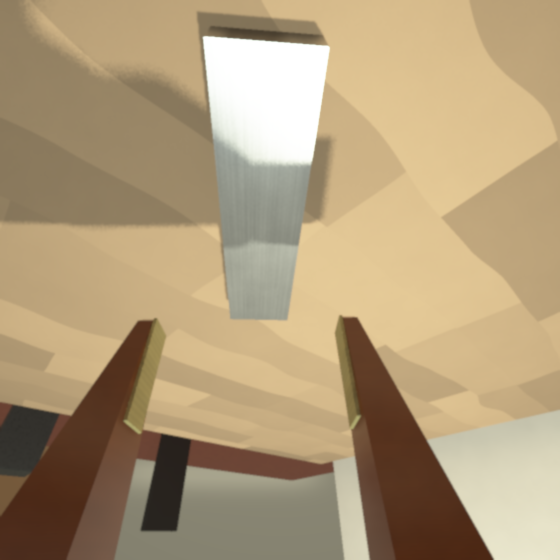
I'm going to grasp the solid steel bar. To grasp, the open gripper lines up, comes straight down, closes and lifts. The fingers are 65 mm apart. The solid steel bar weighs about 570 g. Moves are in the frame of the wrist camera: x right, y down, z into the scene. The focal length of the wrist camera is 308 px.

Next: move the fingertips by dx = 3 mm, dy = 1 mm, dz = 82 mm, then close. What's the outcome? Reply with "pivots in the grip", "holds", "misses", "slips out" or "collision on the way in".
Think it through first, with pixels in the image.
Open fingertips: (215, 309) and (317, 308)
Their height above the table: 6 mm
Way in: clear.
The fingers overlap it by 9 mm from their tips.
Width at the pads: 35 mm
Once gripped, the pads press on it head-on.
Weight: about 570 g
Center of mass: (261, 222), 68 mm horizontally from the middle of where it's gripped
That's more twist than the pads can resist.
Answer: pivots in the grip

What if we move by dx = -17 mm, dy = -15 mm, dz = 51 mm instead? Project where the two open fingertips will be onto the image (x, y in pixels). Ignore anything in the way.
(167, 284) and (288, 283)

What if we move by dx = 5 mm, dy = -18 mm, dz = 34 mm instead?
(199, 279) and (333, 277)
